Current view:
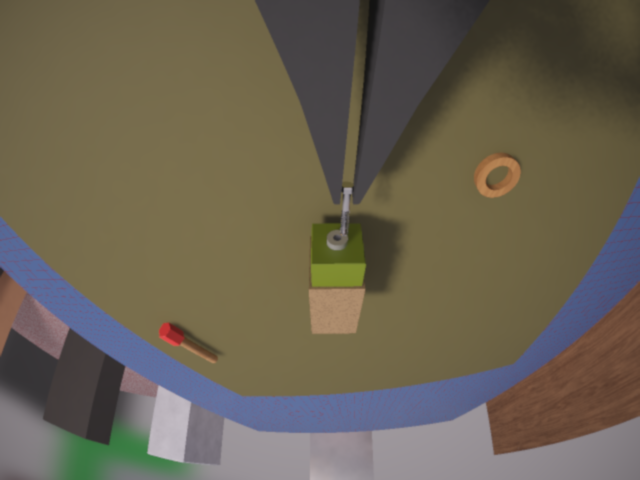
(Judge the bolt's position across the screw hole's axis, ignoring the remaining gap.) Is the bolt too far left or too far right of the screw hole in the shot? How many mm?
Right, 3 mm
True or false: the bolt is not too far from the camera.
True
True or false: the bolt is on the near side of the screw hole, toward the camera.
True
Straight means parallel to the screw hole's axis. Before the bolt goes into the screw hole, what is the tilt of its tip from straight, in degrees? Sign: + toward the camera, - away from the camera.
+5°
